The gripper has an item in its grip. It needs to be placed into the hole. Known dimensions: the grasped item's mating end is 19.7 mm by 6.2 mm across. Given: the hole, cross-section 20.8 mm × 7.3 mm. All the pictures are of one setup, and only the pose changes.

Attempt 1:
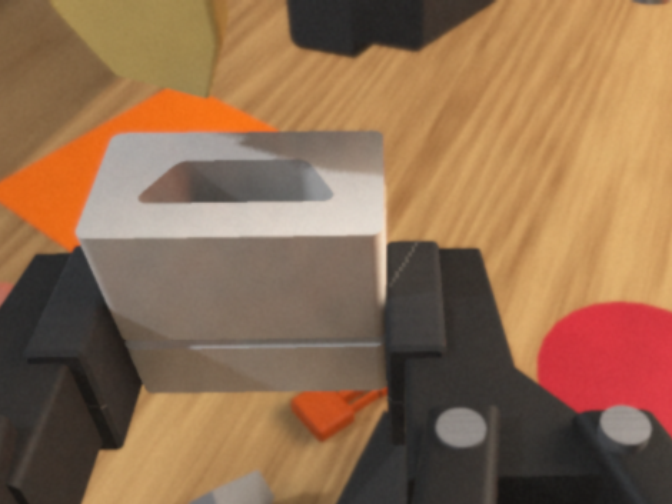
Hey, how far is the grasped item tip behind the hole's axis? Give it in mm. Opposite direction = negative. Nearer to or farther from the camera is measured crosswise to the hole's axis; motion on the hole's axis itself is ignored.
5.2
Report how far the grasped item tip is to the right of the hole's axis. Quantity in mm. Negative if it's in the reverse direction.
-4.3
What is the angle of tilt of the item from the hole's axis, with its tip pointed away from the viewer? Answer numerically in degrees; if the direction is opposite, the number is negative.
-1
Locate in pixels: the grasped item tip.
[171, 77]
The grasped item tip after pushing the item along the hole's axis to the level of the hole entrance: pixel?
[192, 159]

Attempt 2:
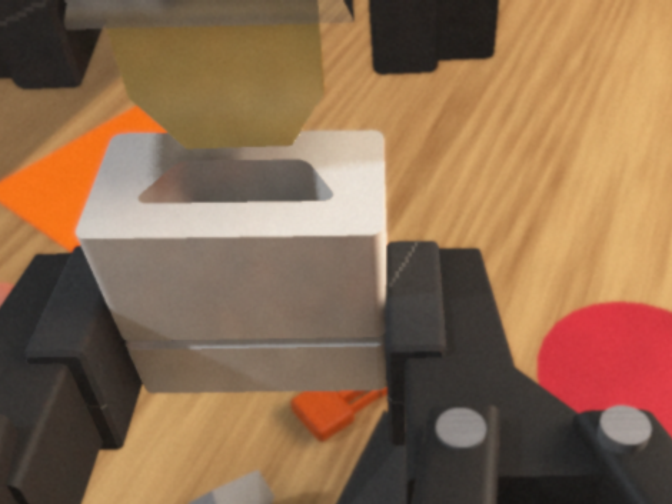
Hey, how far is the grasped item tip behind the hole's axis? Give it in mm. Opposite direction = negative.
4.2
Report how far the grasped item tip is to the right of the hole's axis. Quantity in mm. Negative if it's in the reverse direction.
1.1
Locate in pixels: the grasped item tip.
[240, 137]
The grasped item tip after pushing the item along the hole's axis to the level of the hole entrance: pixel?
[244, 155]

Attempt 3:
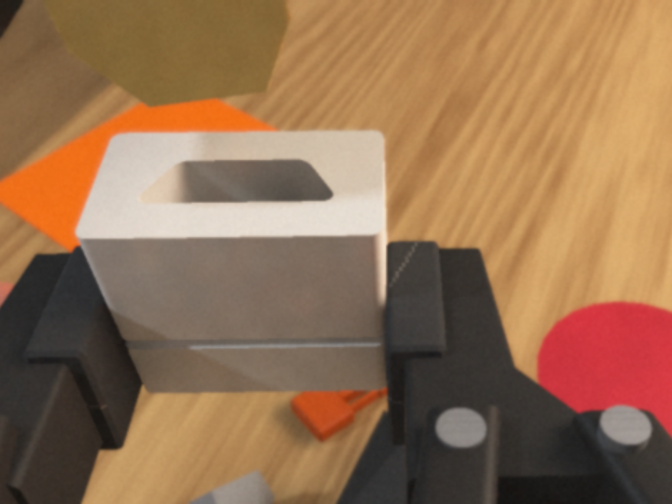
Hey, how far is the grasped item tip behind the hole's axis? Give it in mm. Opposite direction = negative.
-1.9
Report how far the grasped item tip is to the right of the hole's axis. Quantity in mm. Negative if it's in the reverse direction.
-0.9
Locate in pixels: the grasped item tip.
[210, 89]
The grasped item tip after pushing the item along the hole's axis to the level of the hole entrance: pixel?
[233, 193]

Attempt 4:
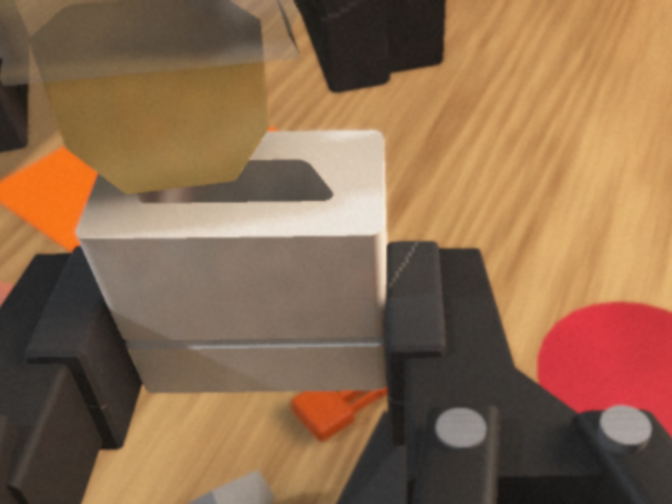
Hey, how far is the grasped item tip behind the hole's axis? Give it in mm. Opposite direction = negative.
2.0
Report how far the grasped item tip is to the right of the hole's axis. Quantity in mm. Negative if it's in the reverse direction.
-6.0
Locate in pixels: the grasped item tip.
[180, 176]
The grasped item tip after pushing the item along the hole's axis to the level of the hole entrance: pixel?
[181, 180]

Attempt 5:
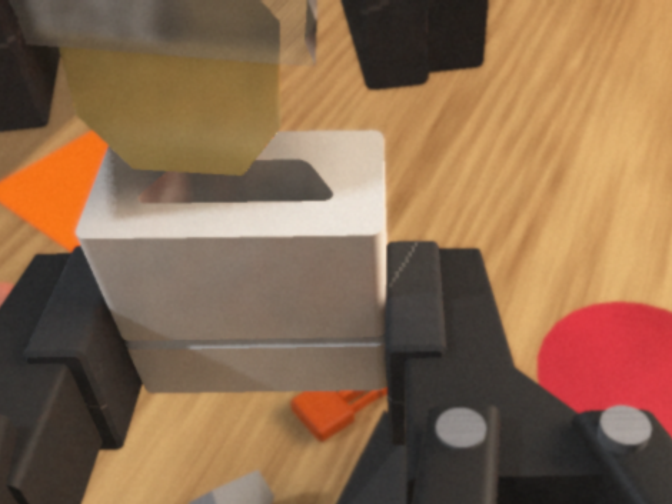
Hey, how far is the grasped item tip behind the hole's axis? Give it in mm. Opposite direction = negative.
2.7
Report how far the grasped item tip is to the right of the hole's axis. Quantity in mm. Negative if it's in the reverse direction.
-4.5
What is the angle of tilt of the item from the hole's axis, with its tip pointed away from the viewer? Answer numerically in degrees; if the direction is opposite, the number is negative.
2
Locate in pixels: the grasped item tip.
[190, 161]
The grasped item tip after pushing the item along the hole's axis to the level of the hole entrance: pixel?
[193, 173]

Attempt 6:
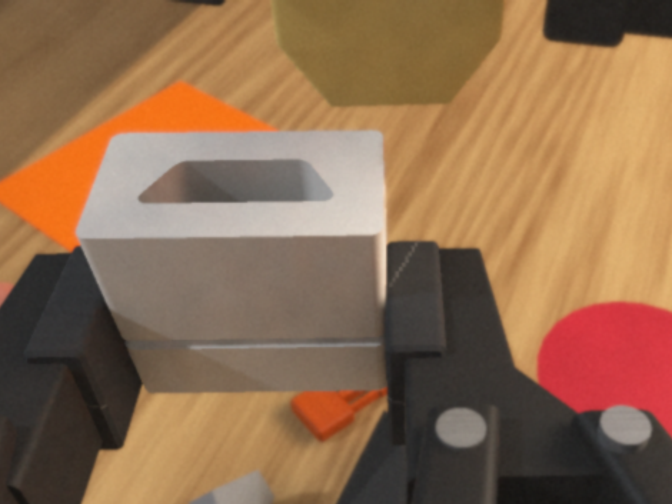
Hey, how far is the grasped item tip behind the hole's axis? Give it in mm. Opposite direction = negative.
-3.4
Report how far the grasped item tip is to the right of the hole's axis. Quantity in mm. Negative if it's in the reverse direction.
16.3
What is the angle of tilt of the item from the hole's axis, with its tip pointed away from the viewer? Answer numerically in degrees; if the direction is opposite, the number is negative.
0
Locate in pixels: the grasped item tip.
[390, 94]
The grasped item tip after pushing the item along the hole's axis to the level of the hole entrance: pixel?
[392, 185]
